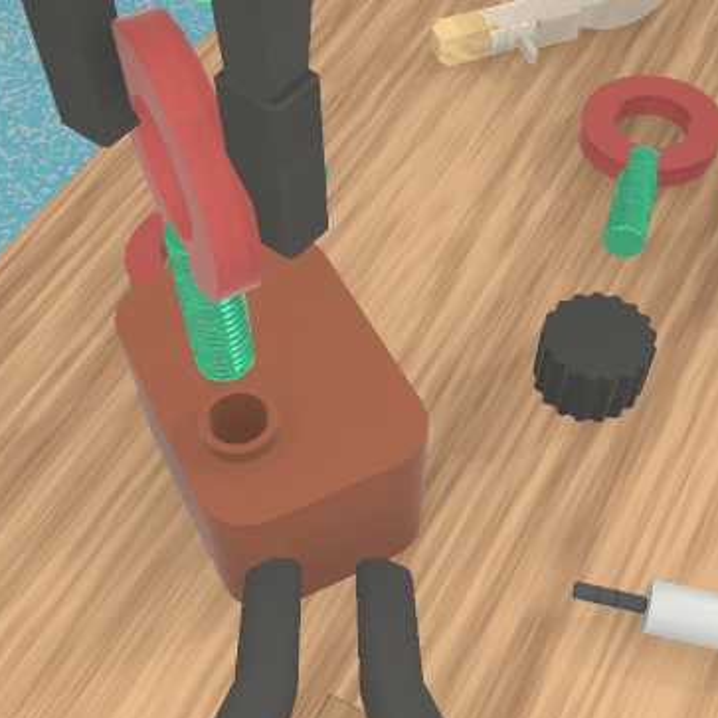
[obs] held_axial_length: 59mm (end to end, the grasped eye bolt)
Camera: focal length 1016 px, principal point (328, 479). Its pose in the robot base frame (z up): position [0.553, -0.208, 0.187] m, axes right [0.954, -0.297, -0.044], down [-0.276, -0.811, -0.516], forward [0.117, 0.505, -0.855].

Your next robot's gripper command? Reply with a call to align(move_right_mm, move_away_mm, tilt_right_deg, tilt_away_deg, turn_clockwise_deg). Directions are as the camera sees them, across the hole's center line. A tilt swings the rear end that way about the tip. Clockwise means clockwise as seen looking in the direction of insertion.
align(0.0, 0.0, 0, 0, 0)

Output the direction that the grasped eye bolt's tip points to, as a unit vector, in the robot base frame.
[0.00, 0.00, -1.00]

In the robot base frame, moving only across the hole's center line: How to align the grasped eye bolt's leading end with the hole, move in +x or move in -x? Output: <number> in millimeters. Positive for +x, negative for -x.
0.0

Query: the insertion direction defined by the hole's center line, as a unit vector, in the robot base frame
[0.00, 0.00, -1.00]

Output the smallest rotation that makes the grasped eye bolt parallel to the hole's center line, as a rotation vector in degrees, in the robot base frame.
[0, 0, 0]
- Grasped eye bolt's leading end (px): (225, 359)
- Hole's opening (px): (238, 418)
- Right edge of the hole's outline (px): (268, 412)
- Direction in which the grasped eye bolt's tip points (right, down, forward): [0.04, 0.52, 0.86]
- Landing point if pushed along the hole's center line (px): (238, 418)
